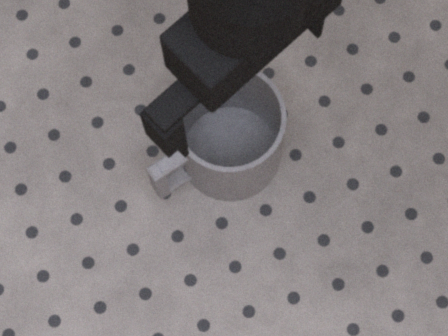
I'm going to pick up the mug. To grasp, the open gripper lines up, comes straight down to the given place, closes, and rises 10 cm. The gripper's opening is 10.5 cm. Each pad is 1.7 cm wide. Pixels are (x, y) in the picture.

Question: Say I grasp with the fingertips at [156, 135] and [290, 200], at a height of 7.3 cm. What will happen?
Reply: It's held firmly, and lifts cleanly.
